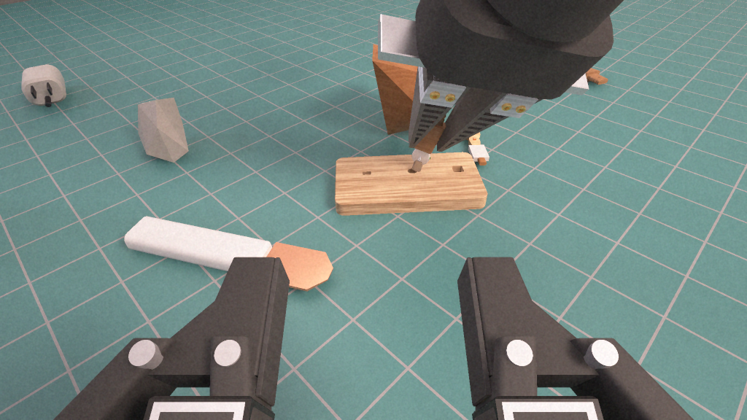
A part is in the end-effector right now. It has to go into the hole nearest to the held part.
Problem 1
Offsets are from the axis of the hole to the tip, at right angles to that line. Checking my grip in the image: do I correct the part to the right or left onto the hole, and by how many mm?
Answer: Left, 2.6 mm
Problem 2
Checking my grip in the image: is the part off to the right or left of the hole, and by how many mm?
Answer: Right, 2.6 mm
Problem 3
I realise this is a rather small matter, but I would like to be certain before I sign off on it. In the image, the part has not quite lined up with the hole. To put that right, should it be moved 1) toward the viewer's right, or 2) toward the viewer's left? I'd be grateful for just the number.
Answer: 2
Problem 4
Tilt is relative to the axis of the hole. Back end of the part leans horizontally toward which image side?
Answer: Right
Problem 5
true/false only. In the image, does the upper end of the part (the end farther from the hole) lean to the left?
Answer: false
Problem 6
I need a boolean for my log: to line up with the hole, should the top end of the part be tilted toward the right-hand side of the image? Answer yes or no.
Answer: no
